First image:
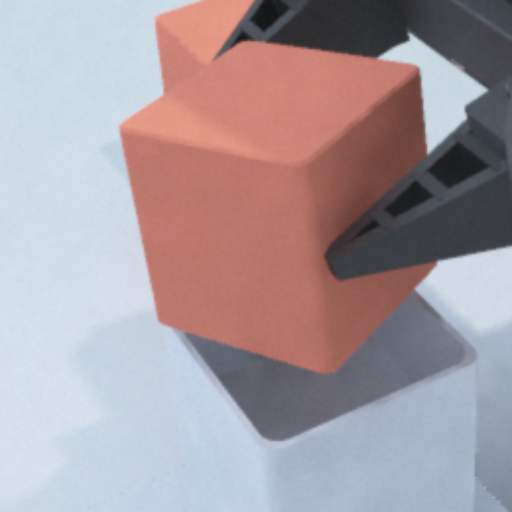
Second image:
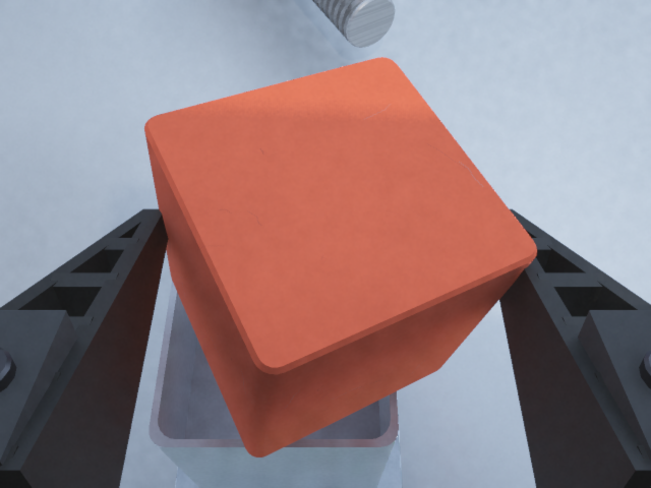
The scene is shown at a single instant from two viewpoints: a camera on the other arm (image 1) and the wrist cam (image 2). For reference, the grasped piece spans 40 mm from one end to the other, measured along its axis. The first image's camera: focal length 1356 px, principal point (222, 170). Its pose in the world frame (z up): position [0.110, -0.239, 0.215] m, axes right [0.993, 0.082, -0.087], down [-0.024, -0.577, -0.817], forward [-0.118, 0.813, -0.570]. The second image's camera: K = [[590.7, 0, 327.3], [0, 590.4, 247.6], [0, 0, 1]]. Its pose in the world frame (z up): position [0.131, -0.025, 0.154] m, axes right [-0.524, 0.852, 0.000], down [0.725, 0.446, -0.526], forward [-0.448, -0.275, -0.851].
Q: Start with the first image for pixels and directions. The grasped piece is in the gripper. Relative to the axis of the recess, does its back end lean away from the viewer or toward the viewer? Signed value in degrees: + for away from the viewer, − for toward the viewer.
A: 7.1
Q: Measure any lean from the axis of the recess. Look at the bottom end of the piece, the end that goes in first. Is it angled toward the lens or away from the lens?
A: toward
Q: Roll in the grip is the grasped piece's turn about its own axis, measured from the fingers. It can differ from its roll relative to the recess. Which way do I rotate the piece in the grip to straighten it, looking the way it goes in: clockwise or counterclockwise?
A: clockwise
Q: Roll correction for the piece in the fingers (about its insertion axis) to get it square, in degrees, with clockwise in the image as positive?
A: 27.8°
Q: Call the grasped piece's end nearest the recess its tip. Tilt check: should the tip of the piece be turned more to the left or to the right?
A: left
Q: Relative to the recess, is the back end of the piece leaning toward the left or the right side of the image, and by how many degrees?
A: Toward the left side, 3.5 degrees
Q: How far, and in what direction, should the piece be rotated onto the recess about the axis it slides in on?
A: 27.8 degrees clockwise
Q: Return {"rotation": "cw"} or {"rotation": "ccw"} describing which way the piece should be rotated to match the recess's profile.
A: {"rotation": "cw"}
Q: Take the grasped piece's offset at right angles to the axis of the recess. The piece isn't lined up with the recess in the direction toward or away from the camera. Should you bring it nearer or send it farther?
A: Nearer
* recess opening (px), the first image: (314, 332)
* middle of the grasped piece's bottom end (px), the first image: (298, 293)
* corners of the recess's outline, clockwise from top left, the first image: (165, 310), (352, 236), (474, 356), (269, 447)
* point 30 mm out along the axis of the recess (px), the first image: (306, 198)
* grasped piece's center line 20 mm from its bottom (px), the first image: (284, 197)
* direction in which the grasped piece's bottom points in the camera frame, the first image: [0.15, 0.88, 0.46]
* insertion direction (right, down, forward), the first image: [0.09, 0.82, 0.57]
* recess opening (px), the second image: (278, 329)
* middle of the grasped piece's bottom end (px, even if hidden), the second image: (305, 317)
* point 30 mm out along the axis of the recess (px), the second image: (263, 245)
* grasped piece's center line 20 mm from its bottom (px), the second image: (319, 262)
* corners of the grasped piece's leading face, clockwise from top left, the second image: (171, 271), (345, 208), (443, 365), (253, 459)
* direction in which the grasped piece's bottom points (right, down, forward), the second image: [-0.14, 0.52, 0.84]
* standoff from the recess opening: 5 mm
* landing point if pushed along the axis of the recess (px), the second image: (306, 329)
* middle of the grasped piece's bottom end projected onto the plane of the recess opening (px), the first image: (300, 316)
